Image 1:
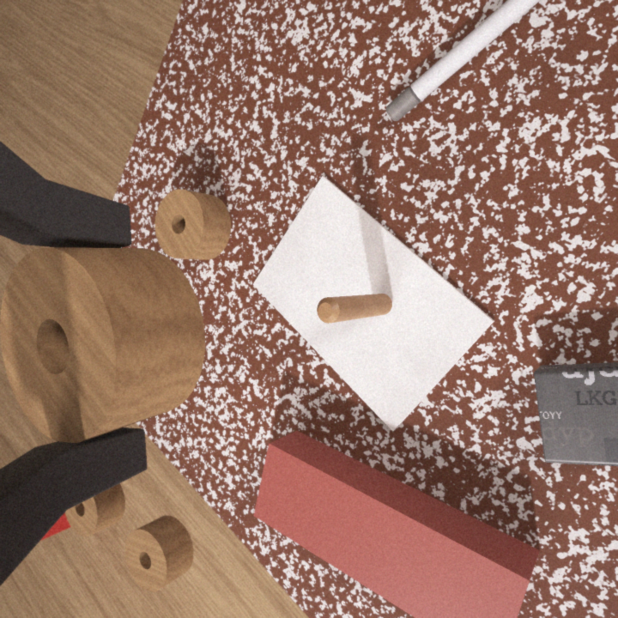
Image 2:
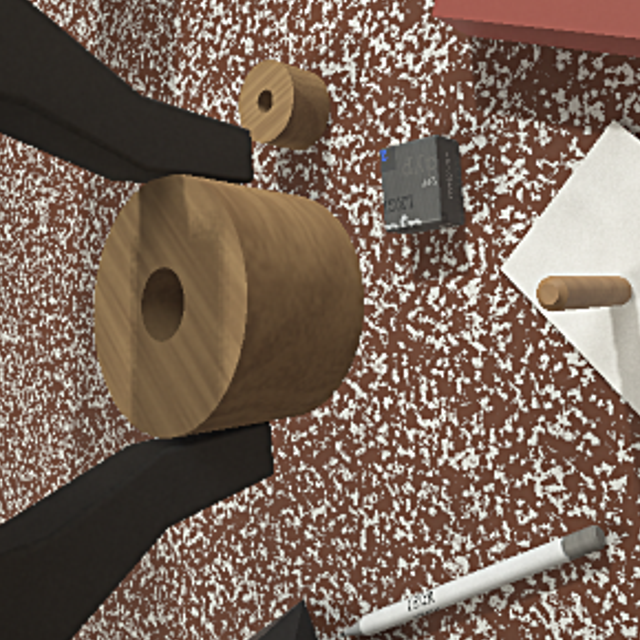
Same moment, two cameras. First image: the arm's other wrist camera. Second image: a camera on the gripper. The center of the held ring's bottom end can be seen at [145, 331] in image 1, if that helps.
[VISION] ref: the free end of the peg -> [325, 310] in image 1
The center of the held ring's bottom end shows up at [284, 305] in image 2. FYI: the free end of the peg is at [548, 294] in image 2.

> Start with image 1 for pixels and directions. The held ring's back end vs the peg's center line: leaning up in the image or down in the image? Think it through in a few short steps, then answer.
Leading end at [145, 331]
20 mm back along its center line: [54, 346]
If it were straight, that would be at [54, 341]
The difference has a component of 4.7 px down in the image
At about 5.62 px/mm, that's 4.7 / 5.62 = 0.8 mm
Its back end leans asin(0.8 / 20) = 2° that way, so its leading end points up in the image
=> down
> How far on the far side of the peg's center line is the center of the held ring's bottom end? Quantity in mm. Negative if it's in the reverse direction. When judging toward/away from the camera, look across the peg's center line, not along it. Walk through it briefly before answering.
Image 1: leading end at [145, 331], peg at [325, 310]
Image 2: leading end at [284, 305], peg at [548, 294]
Let g be the gap along the axis, d the offset away from image 1's camera, and s the offset downward in image 1
s ≈ 0.2 mm
In image 1 it looks 38.3 mm out along the axis: 0.51 g + 0.86 d = 38.3
In image 2 it looks 41.9 mm out along the axis: 0.46 g - 0.89 d + 0.03 s = 41.9
Solving: g = 82.5 mm, d = -4.4 mm
=> -4.4
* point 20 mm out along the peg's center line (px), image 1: [293, 314]
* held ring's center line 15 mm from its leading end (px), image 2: [199, 304]
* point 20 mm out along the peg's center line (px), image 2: [509, 295]
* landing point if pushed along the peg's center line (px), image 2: [533, 294]
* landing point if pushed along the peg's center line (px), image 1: [336, 309]
